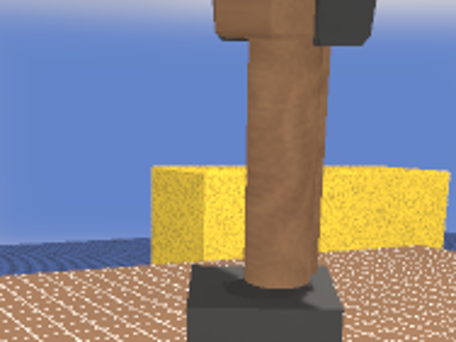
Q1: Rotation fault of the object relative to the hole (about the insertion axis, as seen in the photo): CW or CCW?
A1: CCW
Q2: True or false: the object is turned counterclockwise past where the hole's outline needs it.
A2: True
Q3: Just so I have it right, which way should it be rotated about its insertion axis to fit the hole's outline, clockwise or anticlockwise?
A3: Clockwise
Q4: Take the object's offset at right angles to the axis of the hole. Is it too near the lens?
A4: Yes
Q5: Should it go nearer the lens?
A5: No
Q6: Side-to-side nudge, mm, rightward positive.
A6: -3.4 mm
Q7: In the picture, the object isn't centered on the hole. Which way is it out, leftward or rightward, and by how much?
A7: Rightward, 3.4 mm
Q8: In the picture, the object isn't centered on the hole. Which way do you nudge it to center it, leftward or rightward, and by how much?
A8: Leftward, 3.4 mm
